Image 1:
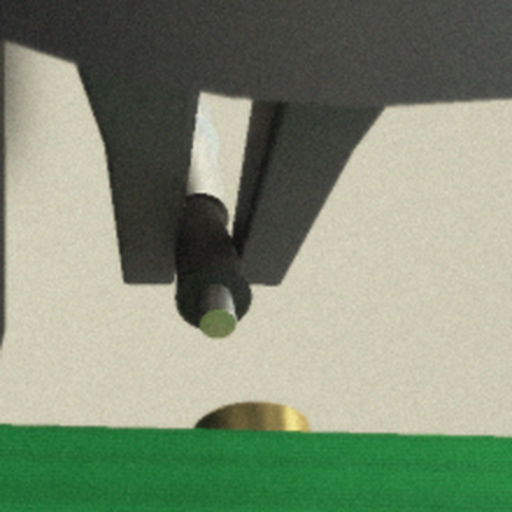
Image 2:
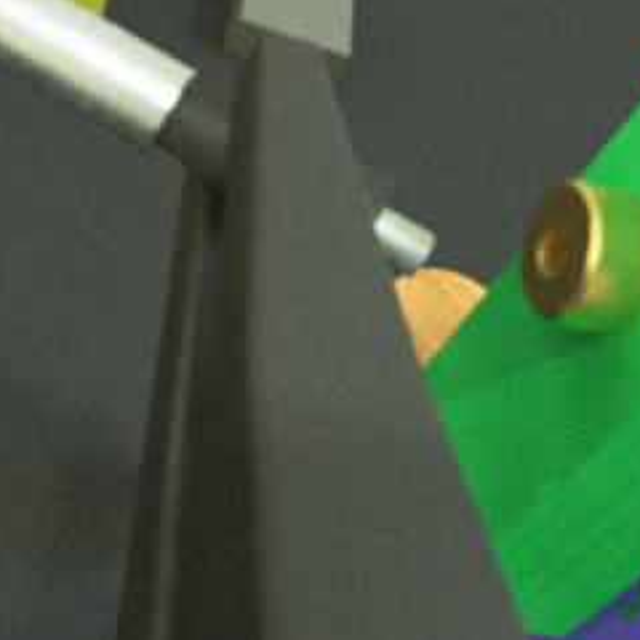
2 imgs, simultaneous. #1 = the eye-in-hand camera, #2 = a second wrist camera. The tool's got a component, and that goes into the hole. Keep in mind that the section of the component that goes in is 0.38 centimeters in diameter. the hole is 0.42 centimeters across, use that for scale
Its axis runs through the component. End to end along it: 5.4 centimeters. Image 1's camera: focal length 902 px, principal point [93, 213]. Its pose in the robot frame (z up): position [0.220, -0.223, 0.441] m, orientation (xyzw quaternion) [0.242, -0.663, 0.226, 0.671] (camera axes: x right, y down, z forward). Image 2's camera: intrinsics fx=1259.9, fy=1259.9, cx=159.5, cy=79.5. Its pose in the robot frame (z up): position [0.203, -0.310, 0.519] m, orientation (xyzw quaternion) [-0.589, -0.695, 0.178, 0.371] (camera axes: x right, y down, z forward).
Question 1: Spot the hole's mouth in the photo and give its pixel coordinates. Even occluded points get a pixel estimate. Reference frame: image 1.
[250, 425]
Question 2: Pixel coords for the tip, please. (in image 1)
[218, 324]
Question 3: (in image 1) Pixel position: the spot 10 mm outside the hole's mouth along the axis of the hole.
[241, 333]
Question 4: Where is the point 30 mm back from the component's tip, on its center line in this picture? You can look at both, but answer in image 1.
[193, 188]
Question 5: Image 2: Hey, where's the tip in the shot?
[422, 257]
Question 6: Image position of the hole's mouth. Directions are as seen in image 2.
[554, 248]
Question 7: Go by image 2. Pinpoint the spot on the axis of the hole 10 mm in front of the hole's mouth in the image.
[433, 218]
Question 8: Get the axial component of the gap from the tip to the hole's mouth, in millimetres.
10 mm
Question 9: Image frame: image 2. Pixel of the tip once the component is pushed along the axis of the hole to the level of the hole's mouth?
[541, 286]
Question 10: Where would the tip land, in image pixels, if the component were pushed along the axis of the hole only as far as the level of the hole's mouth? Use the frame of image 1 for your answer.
[225, 417]
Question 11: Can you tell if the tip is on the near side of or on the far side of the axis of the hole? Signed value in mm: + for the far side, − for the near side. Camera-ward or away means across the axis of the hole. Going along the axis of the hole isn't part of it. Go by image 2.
1
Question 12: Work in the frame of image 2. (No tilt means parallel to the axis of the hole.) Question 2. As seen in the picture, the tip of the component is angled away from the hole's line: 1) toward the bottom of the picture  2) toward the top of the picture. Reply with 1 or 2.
1
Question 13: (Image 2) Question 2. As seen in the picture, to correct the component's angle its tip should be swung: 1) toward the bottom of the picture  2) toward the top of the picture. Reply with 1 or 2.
2
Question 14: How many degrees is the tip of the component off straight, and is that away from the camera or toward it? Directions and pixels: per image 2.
16°, toward the camera
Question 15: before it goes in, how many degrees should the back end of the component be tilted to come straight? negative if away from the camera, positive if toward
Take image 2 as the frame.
+16°
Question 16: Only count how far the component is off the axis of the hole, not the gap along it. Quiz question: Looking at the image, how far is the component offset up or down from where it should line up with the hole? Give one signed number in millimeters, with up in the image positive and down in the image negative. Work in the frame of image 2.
-3 mm
